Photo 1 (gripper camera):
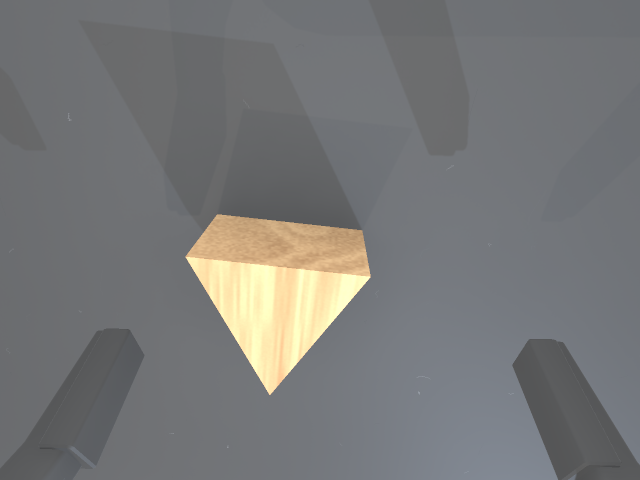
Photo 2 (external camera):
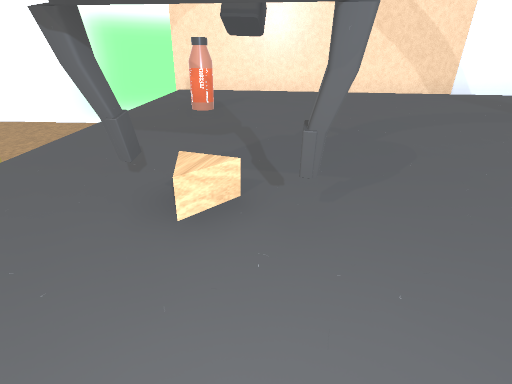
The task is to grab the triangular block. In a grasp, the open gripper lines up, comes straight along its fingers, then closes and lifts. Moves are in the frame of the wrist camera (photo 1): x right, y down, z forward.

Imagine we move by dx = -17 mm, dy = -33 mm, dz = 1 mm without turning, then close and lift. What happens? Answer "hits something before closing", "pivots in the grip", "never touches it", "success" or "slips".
success

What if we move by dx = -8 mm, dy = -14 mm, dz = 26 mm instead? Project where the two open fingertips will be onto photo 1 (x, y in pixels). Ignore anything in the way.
(153, 283) and (457, 290)

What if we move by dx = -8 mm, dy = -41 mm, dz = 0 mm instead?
(111, 201) and (491, 207)

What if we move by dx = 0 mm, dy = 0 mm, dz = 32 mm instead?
(180, 319) and (472, 325)
